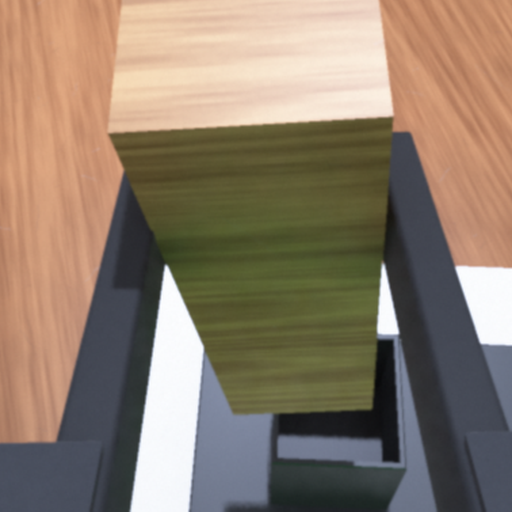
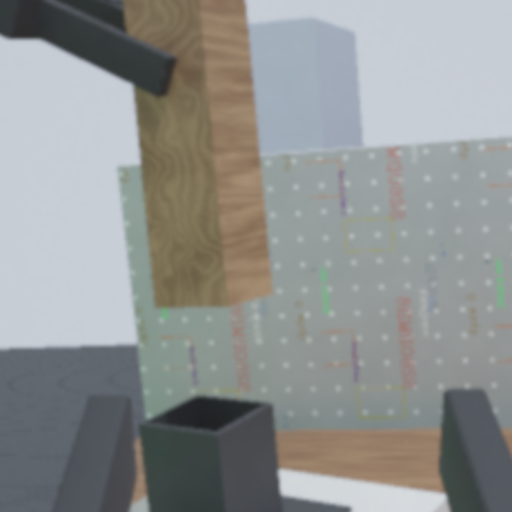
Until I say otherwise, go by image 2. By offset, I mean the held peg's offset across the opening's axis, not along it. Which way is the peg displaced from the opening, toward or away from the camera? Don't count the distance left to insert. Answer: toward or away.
away
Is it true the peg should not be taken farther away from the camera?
Yes
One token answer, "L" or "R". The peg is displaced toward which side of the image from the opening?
R
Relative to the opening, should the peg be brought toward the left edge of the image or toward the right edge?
It should be brought toward the left edge.
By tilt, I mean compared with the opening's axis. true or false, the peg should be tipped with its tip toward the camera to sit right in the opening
false
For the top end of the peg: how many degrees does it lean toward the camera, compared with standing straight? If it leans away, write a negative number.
-5°
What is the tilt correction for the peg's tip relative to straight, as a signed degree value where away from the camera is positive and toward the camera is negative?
+5°
